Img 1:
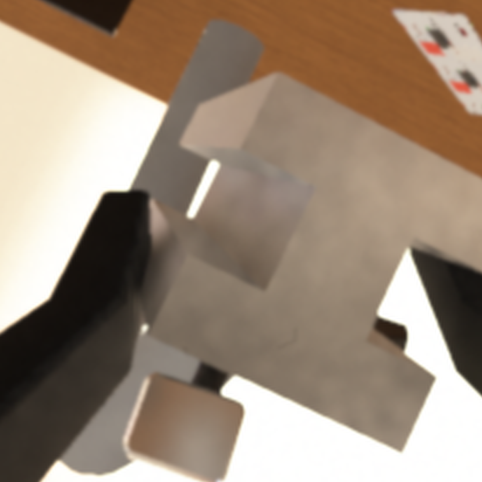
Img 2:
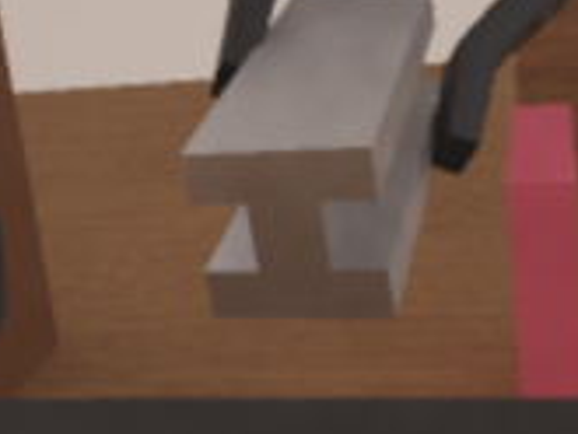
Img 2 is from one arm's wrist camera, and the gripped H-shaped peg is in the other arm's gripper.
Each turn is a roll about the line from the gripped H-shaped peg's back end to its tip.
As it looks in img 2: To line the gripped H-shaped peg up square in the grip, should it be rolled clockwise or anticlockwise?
Clockwise
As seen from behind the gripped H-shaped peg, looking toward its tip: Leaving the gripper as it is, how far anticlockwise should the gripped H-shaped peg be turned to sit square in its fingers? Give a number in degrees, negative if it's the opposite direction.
27
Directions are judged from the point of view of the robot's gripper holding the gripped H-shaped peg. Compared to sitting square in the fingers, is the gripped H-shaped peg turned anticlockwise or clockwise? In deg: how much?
Clockwise, 27 degrees
